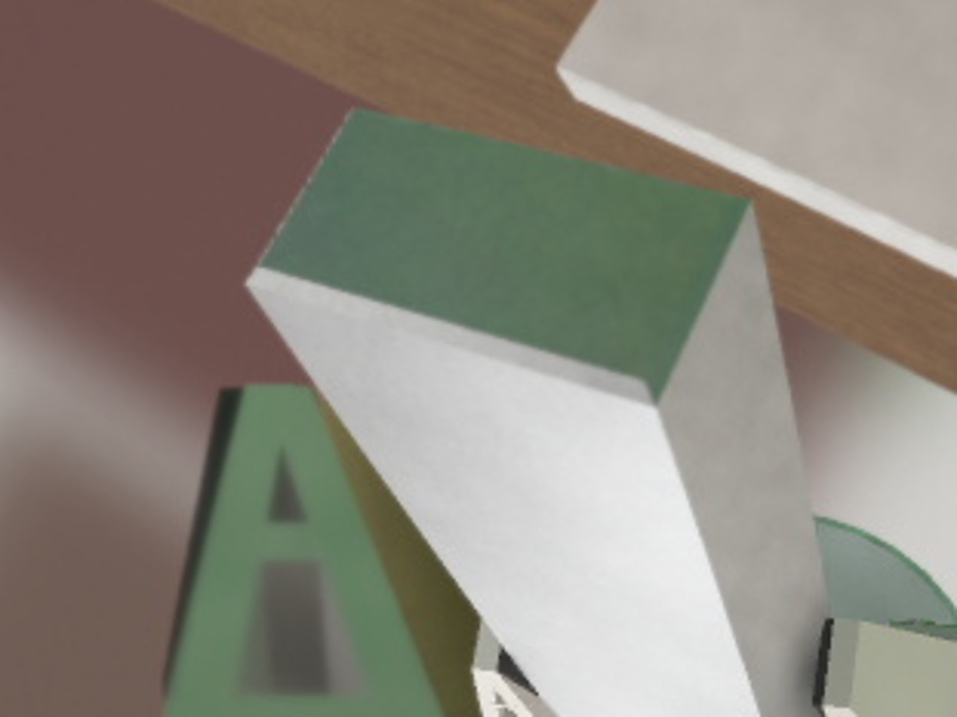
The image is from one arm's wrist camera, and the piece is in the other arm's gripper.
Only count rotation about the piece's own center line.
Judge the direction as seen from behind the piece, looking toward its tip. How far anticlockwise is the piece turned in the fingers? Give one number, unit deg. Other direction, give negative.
+14

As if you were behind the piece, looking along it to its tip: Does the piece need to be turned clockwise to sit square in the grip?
Yes
